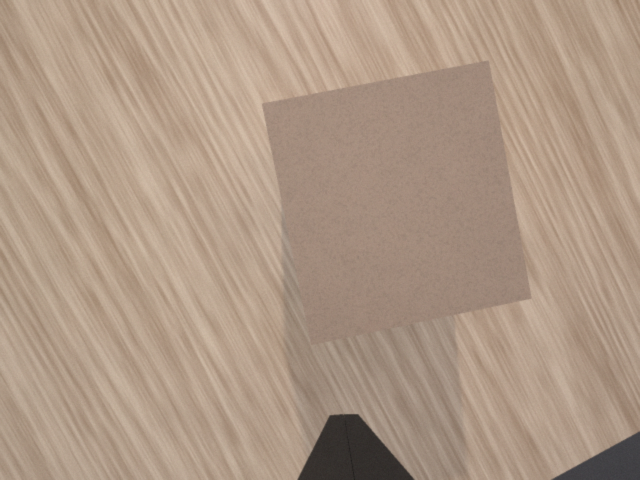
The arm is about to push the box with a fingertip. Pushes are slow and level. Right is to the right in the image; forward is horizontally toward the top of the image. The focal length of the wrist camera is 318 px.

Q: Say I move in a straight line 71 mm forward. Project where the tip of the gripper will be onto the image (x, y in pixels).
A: (343, 208)

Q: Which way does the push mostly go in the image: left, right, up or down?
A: up

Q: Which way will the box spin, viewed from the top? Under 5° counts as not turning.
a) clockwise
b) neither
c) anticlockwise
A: a

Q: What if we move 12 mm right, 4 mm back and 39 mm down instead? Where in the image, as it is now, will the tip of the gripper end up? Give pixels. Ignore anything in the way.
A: (360, 377)

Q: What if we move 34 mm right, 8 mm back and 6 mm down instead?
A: (436, 428)

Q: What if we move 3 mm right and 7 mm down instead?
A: (348, 407)

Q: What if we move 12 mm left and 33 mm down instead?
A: (307, 375)
